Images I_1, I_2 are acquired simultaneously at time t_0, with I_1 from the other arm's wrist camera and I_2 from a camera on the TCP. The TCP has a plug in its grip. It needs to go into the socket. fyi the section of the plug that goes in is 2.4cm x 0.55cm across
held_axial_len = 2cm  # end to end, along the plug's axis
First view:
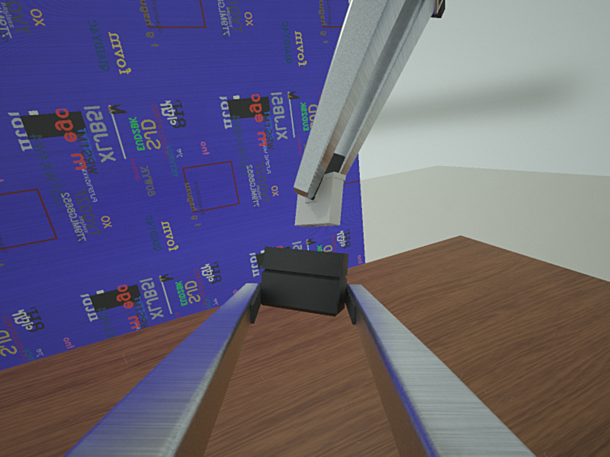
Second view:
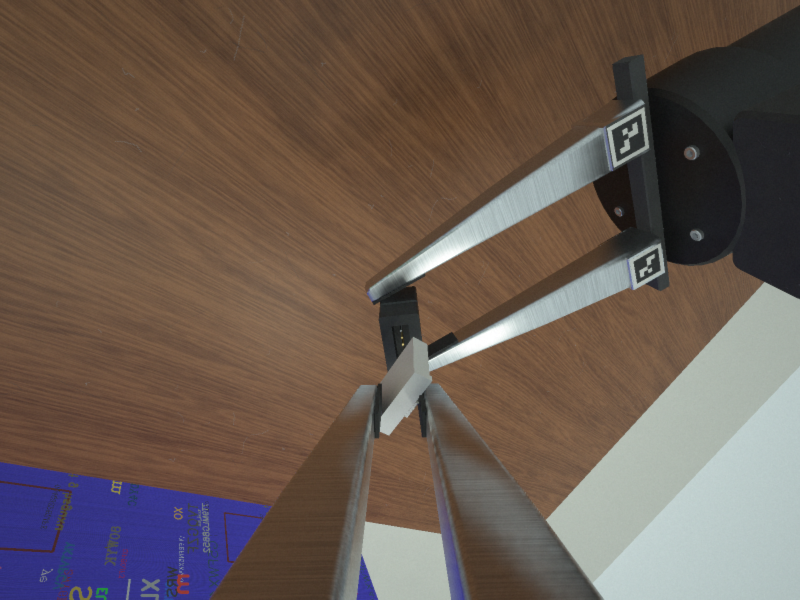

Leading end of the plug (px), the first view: (315,225)
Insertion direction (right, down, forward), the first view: [-0.09, 0.99, -0.07]
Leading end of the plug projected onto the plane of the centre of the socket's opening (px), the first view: (313,250)
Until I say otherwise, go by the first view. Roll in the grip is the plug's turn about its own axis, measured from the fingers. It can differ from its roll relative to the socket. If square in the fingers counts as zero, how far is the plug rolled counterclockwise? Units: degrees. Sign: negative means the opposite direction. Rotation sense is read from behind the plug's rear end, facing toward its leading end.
-31
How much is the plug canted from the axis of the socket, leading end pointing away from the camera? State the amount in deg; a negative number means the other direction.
-1
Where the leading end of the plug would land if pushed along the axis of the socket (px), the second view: (401,347)
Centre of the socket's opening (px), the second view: (403,353)
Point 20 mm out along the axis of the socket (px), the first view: (311,202)
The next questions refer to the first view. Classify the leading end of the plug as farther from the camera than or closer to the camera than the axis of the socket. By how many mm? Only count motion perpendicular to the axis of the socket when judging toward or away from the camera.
Closer, 0.3 mm
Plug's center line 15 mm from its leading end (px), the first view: (318,190)
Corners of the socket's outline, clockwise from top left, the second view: (391,326), (408,324), (415,378), (399,380)
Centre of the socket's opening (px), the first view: (307,250)
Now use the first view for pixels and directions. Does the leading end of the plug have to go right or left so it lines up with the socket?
Left
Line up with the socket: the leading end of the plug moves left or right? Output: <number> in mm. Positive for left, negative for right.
+2.7
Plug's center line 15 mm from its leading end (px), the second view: (401,394)
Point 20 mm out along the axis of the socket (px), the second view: (404,389)
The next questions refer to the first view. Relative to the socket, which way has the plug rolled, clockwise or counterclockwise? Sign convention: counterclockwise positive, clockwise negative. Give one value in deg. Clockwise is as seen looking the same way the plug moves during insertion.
-37
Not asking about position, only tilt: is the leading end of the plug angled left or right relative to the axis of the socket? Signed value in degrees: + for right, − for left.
0
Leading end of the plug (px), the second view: (401,364)
